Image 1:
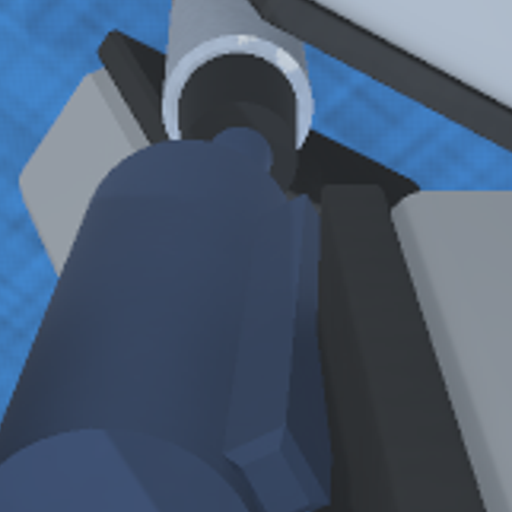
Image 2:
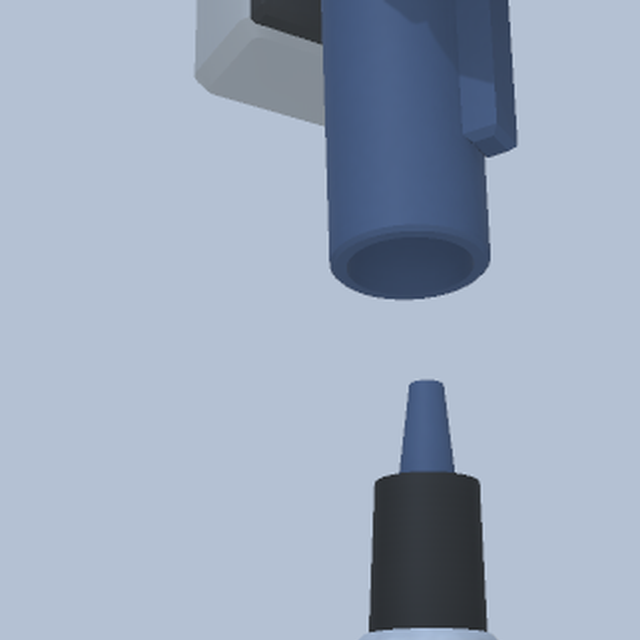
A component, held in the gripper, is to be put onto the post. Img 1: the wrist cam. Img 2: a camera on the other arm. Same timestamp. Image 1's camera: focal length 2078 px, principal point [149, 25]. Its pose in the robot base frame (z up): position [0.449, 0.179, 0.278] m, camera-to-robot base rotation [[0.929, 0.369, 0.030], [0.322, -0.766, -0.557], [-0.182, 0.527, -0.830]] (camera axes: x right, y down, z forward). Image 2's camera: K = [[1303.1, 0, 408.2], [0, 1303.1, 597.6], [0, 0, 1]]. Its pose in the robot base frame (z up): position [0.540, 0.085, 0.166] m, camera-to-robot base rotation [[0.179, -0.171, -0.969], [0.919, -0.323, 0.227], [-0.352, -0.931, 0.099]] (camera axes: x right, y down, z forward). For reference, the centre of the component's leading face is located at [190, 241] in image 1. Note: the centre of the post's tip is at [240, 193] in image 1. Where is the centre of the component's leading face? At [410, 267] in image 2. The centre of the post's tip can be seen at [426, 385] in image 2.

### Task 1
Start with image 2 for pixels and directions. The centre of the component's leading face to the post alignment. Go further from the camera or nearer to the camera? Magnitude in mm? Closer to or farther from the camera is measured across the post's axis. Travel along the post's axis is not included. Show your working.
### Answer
Image 2: leading end at [410, 267], post at [426, 385]
Image 1: leading end at [190, 241], post at [240, 193]
Let g be the gap along the axis, d the offset away from image 2's camera, and s the offset to the right in image 2
s ≈ -1.0 mm
In image 2 it looks 7.9 mm out along the axis: 0.95 g - 0.3 d = 7.9
In image 1 it looks -2.6 mm across the axis (right is positive): -0.82 d + 0.57 s = -2.6
Solving: g = 9.1 mm, d = 2.5 mm
=> 2.5 mm nearer

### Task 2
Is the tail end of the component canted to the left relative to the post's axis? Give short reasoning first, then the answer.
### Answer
Leading end at [410, 267]
10 mm back along its center line: [404, 133]
If it were straight, that would be at [409, 128]
The difference has a component of 5.5 px to the left
At about 14.47 px/mm, that's 5.5 / 14.47 = 0.4 mm
Its tail end leans asin(0.4 / 10) = 2° that way, so its leading end points to the right
=> Yes

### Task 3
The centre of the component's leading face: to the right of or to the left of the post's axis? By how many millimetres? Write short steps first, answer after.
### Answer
Leading end at [410, 267], post at [426, 385]
Gap along the axis ≈ 9.1 mm
Pushed straight on, it lands at [410, 396]
Its miss has a component of 15.6 px to the left
Scale that way ≈ 15.19 px/mm
Offset = 15.6 / 15.19 = 1.0 mm
=> 1.0 mm left

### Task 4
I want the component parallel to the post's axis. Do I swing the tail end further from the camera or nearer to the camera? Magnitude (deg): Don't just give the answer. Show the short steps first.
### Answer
Leading end at [410, 267]
10 mm back along its center line: [404, 133]
If it were straight, that would be at [409, 128]
The difference has a component of 4.2 px further from the camera
At about 7.2 px/mm, that's 4.2 / 7.2 = 0.6 mm
Its tail end leans asin(0.6 / 10) = 3° that way, so its leading end points nearer to the camera
=> 3° nearer
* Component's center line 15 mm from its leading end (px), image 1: [162, 356]
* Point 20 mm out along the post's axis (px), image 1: [246, 332]
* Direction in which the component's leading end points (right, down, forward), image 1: [0.10, -0.24, 0.97]
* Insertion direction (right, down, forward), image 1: [0.03, -0.24, 0.97]
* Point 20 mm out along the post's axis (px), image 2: [424, 97]
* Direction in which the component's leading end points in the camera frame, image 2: [0.04, 0.98, -0.20]
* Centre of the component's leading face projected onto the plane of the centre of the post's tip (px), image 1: [192, 185]

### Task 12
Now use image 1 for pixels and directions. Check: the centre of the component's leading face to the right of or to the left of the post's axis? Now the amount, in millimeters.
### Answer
2.7 mm left

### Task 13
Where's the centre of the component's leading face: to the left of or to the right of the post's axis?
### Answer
Left
